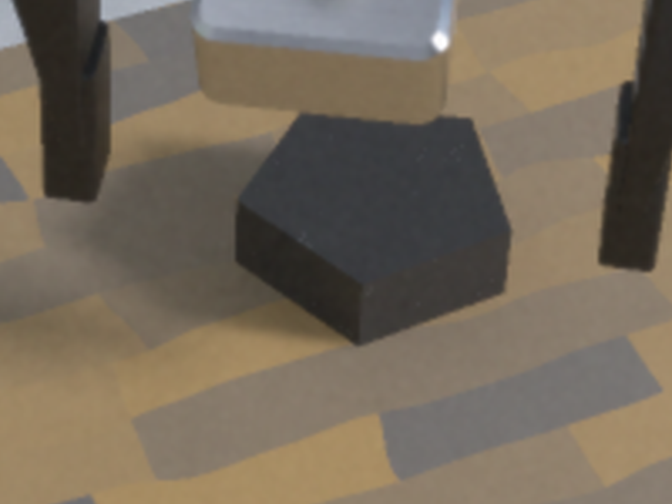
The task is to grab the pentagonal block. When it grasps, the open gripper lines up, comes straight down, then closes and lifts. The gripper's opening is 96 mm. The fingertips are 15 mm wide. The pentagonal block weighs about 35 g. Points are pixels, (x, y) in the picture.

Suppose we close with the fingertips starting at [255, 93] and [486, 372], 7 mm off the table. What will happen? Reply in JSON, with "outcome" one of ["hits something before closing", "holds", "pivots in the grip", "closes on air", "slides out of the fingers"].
{"outcome": "holds"}
